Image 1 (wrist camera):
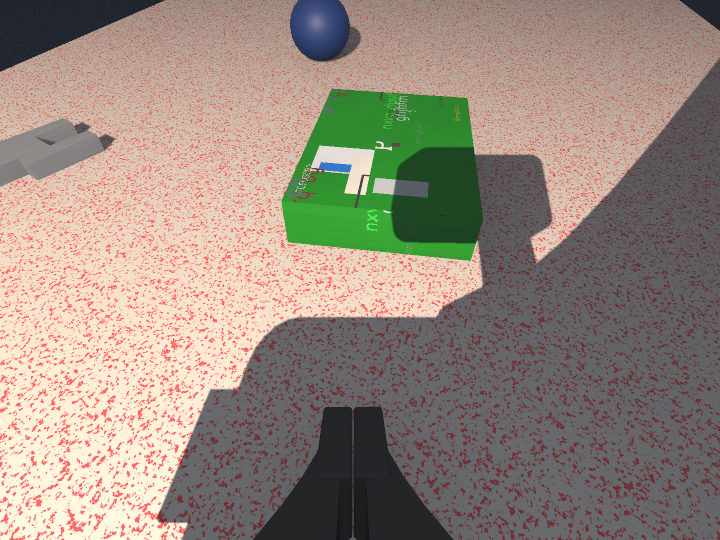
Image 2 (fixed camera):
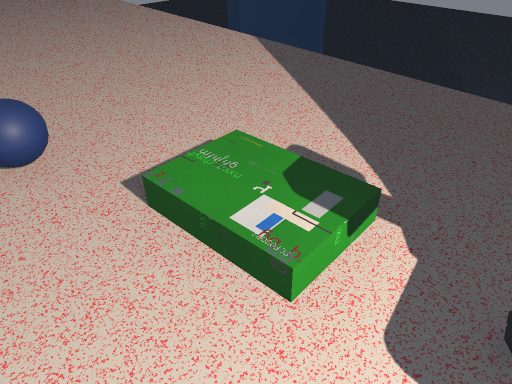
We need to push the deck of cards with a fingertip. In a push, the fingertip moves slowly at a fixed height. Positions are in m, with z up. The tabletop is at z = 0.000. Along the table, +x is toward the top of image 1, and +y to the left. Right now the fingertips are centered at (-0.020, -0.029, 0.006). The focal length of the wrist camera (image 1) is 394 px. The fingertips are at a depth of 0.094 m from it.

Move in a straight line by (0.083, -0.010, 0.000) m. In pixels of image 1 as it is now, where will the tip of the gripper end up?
(382, 215)

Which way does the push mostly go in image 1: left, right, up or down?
up

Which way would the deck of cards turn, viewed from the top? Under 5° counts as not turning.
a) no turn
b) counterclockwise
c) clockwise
a

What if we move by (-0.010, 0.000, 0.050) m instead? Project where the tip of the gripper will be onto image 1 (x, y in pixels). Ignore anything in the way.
(352, 358)
